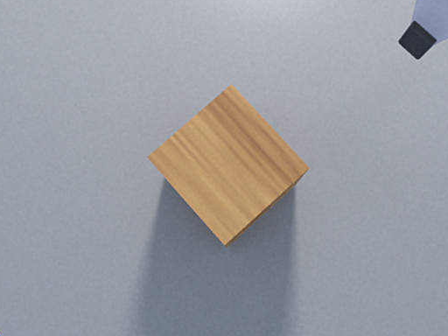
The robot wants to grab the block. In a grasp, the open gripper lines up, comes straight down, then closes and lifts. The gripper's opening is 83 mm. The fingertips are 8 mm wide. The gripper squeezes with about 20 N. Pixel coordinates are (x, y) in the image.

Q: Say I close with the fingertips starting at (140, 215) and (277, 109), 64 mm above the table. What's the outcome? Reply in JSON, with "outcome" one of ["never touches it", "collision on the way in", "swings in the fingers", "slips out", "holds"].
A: {"outcome": "holds"}
